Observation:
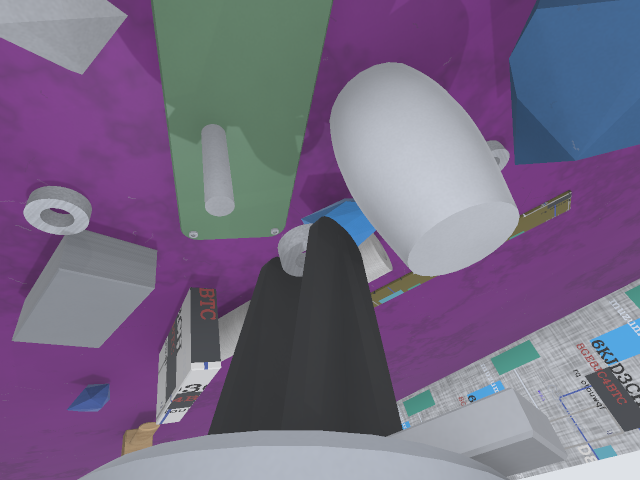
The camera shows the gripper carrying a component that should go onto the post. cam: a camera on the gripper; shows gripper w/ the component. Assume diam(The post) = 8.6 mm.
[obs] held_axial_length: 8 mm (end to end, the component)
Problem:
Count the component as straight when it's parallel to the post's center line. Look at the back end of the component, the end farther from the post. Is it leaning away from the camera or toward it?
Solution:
Toward it
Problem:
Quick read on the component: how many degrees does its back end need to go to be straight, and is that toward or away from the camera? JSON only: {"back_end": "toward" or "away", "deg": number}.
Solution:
{"back_end": "away", "deg": 2}
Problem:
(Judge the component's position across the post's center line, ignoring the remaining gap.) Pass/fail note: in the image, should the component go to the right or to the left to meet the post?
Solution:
To the left
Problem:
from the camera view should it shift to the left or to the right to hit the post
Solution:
to the left
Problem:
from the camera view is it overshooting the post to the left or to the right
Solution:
to the right
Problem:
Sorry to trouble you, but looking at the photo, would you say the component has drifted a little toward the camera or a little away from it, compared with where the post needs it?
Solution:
away
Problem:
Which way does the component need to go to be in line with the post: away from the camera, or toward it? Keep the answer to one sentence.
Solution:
It needs to go toward the camera.
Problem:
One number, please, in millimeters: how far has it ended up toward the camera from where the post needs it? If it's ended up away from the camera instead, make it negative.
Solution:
-24.1 mm
